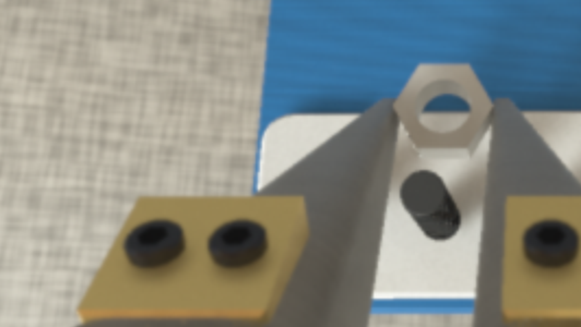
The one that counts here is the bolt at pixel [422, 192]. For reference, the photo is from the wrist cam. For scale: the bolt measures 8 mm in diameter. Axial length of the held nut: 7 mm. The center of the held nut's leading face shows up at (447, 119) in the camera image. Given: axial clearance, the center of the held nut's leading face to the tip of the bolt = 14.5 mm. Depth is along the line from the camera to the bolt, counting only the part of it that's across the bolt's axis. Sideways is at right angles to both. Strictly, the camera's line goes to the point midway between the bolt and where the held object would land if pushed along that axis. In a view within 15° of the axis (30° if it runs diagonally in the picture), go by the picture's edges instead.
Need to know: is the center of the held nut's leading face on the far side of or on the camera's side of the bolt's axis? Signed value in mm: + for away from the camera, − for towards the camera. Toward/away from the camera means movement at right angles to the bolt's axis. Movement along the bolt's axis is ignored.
4.7

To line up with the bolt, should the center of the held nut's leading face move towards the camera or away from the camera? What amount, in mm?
towards, 4.7 mm
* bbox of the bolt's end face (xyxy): [399, 170, 445, 215]
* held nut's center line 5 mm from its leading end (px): (444, 109)
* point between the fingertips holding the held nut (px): (447, 107)
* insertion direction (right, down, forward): [0.03, 0.31, 0.95]
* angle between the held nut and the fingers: 51.1°
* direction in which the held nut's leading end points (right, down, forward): [0.00, 0.31, 0.95]
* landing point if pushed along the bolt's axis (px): (457, 144)
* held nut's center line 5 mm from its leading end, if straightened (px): (443, 109)
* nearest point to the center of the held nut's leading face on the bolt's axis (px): (408, 171)
